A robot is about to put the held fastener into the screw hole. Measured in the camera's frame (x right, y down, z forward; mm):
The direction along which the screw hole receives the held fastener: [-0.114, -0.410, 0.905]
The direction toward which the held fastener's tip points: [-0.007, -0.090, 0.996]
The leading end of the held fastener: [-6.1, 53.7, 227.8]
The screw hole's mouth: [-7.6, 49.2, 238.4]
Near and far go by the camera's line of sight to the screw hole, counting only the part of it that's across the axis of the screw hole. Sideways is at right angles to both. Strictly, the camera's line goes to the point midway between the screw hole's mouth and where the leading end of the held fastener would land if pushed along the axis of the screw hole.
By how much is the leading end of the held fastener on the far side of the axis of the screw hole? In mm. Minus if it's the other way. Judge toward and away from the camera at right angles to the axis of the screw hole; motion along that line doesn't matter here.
-0.2
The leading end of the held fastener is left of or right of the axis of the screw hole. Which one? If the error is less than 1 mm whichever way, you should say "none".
none
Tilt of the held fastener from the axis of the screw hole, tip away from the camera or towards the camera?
away
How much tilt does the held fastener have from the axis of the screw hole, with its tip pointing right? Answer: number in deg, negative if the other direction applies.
4
